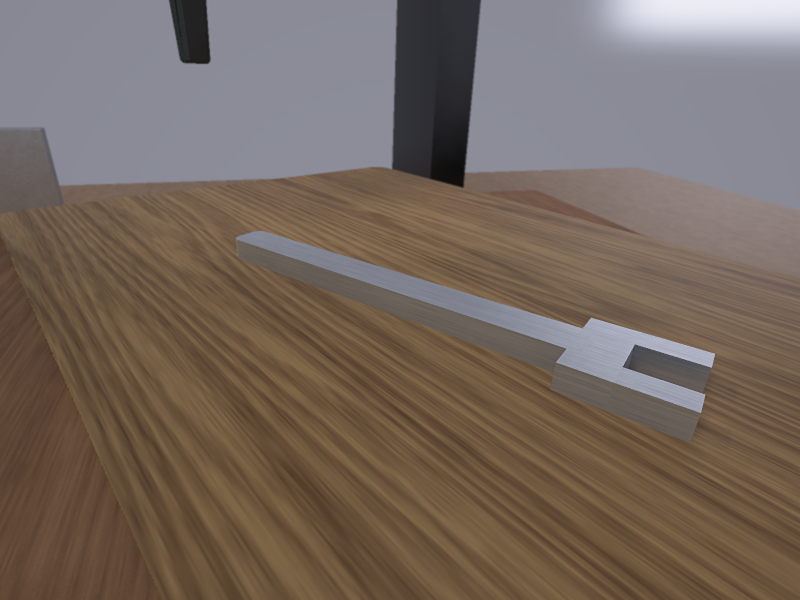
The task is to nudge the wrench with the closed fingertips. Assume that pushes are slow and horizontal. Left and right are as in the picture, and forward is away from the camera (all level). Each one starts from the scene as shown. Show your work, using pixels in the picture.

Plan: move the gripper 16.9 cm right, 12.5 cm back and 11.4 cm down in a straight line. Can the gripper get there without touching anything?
Path of the gripper's tip: [195, 63] to [470, 325]
Height above the table: 12.1 cm to 0.7 cm
After 22.6 cm, a finger hits the wrench at [448, 310].
Answer: No

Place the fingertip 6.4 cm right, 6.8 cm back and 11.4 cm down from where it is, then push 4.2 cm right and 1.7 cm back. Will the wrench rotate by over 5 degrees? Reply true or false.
Center of mass: [436, 306]
Path: [287, 275] to [354, 289]
The line of the push goes through the center of mass.
That leaves almost no lever to turn it.
Answer: false

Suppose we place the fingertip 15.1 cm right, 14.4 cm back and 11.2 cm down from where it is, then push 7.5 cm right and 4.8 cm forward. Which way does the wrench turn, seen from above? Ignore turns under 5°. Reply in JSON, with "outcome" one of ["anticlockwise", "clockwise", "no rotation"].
Center of mass: [436, 306]
Path: [436, 339] to [563, 300]
Looking along the push, its line passes 3.2 cm right of the center of mass.
Pushing on the right turns it counterclockwise.
Answer: {"outcome": "anticlockwise"}
